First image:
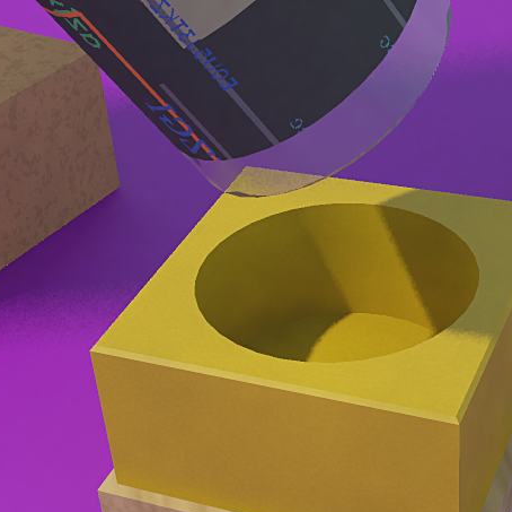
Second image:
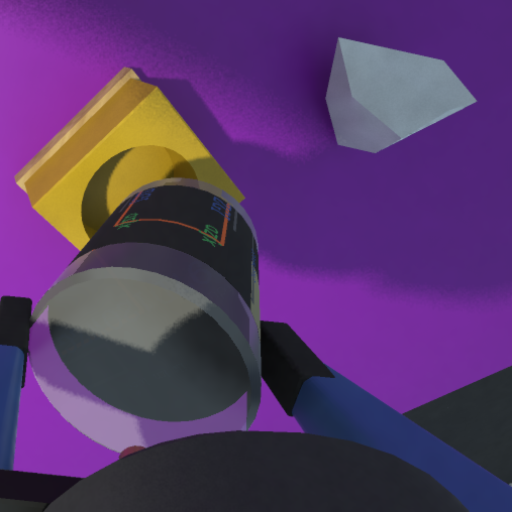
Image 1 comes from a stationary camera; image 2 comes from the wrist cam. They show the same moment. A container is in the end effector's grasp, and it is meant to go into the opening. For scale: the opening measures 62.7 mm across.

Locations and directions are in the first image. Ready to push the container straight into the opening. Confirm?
No. Swing the container's back end 30 degrees right and 12 degrees to the far side, pivoting on its leading end. Then guide it straight in.
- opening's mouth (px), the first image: (335, 275)
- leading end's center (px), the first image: (323, 84)
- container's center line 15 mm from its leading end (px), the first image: (281, 32)
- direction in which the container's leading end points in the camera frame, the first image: [0.57, 0.55, 0.61]
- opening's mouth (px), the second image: (140, 205)
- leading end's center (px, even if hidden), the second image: (177, 245)
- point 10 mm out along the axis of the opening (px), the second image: (147, 212)
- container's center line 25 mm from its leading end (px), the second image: (168, 270)
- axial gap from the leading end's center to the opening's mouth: 45.9 mm
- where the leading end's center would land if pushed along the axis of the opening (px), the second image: (140, 205)
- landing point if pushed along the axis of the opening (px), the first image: (335, 276)
